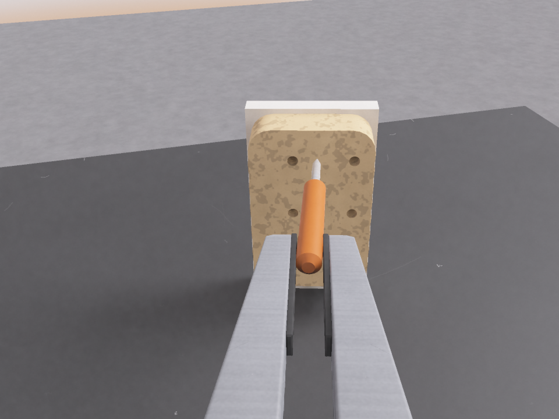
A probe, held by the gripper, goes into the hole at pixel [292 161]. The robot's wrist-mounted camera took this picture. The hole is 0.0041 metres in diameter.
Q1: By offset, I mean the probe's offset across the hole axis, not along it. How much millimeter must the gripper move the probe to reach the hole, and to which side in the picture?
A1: 8.9 mm to the left

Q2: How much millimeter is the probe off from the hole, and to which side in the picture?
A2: 8.9 mm to the right

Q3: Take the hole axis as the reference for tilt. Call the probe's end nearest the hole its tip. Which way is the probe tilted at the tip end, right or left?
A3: Right

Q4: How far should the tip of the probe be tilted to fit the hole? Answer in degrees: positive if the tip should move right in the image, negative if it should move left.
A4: -2°

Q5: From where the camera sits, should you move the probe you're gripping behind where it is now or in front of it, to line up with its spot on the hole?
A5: Behind

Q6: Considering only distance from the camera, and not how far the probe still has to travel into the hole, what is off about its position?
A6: It is too close to the camera
